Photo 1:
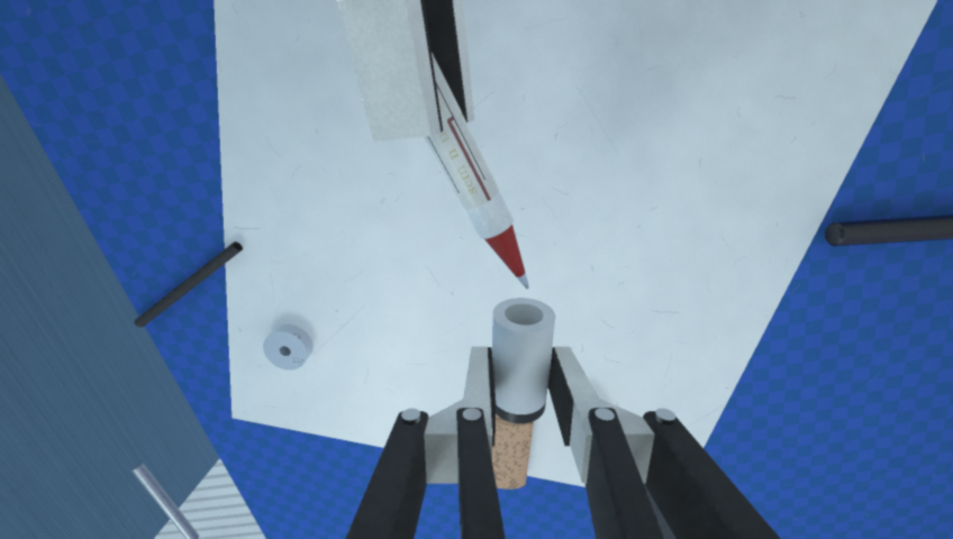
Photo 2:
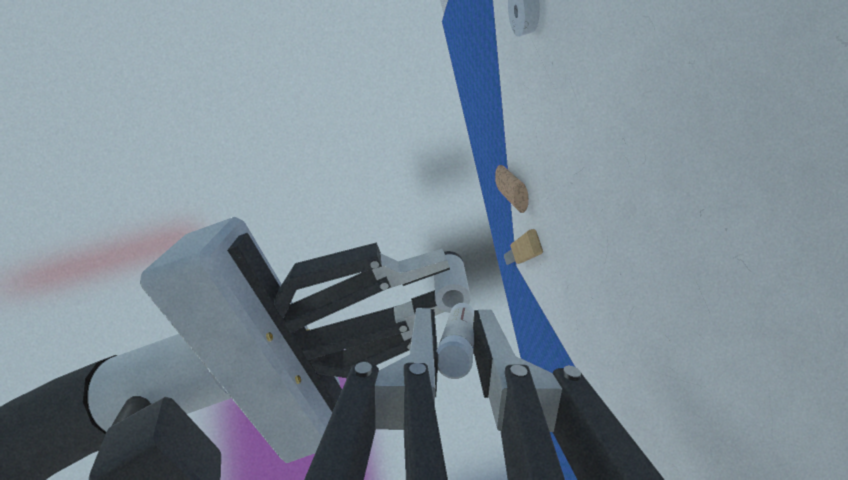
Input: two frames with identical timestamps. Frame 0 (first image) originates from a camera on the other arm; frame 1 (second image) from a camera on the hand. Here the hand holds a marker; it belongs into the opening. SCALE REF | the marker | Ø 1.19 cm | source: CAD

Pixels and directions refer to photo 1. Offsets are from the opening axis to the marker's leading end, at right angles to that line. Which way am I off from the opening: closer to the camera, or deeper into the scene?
Deeper into the scene.
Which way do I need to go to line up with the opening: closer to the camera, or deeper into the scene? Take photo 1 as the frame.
Closer to the camera.
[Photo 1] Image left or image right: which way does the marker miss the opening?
Image right
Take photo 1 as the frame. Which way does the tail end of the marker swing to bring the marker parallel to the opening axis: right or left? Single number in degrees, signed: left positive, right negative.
-26
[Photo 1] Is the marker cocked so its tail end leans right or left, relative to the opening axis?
left
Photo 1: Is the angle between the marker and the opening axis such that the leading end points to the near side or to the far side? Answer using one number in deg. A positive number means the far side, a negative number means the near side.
6
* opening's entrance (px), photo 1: (524, 313)
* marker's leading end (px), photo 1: (527, 288)
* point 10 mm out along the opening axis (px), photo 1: (525, 286)
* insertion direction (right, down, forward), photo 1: [0.00, 0.89, 0.46]
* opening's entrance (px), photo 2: (453, 298)
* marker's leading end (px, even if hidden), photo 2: (464, 305)
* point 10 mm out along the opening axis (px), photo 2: (454, 310)
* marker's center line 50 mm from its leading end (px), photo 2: (459, 329)
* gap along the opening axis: 6.1 mm
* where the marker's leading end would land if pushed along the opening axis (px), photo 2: (463, 298)
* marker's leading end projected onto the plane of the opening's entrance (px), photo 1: (526, 304)
